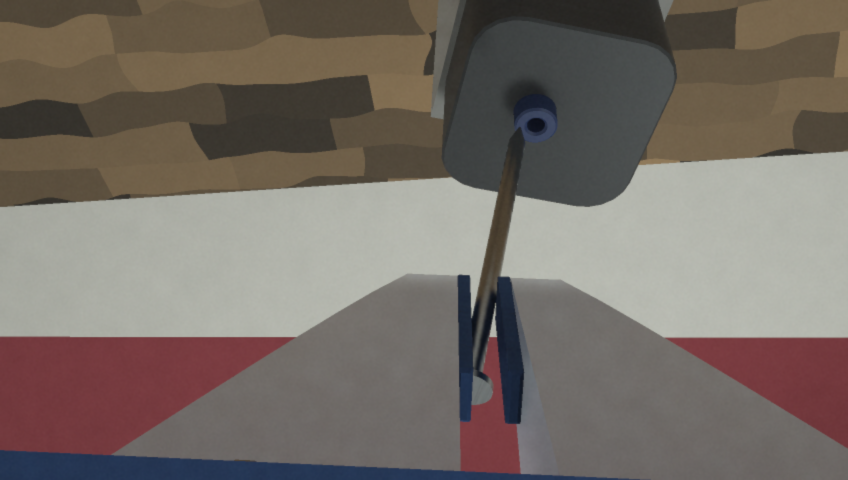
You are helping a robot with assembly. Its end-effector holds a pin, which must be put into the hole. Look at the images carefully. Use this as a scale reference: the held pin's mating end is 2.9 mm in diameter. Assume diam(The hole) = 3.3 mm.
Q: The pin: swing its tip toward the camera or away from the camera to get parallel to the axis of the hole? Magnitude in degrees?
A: 1 degree toward
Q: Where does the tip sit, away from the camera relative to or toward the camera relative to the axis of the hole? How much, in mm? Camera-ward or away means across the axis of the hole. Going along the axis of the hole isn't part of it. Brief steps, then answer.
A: Tip at [519, 127], hole at [536, 126]
Gap along the axis ≈ 6.9 mm
Pushed straight in, it lands at [518, 104]
Its miss has a component of 23.4 px toward the camera
Scale that way ≈ 4.44 px/mm
Offset = 23.4 / 4.44 = 5.3 mm
Answer: 5.3 mm toward
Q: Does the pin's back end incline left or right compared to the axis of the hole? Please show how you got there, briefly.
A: Tip at [519, 127]
50 mm back along its center line: [476, 345]
If it were straight, that would be at [530, 350]
The difference has a component of 53.2 px left
At about 7.34 px/mm, that's 53.2 / 7.34 = 7.2 mm
Its back end leans asin(7.2 / 50) = 8° that way, so its tip points right
Answer: left
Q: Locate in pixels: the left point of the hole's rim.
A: [526, 127]
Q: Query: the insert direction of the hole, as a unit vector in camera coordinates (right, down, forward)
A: [0.05, -0.70, 0.72]
